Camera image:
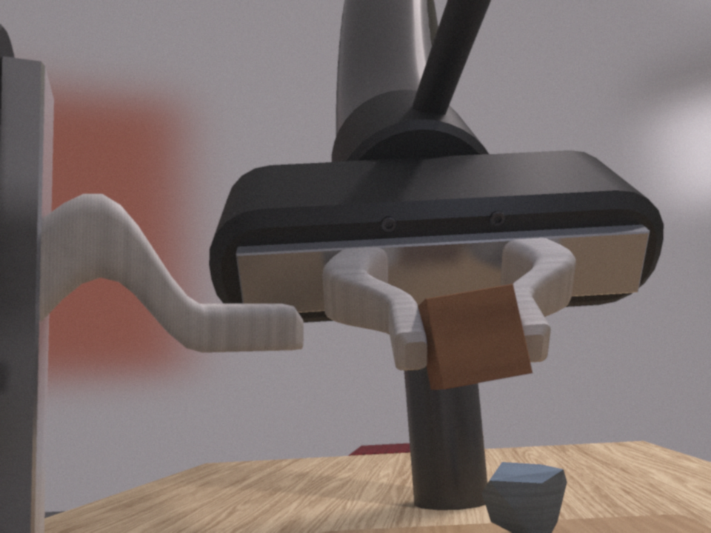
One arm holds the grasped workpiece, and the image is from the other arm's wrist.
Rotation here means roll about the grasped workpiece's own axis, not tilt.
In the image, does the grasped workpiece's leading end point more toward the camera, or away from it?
toward

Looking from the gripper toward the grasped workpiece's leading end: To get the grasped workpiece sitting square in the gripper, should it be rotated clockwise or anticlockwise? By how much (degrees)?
6.4° anticlockwise

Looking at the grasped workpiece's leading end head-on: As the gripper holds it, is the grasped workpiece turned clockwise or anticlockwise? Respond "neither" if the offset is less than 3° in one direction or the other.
anticlockwise
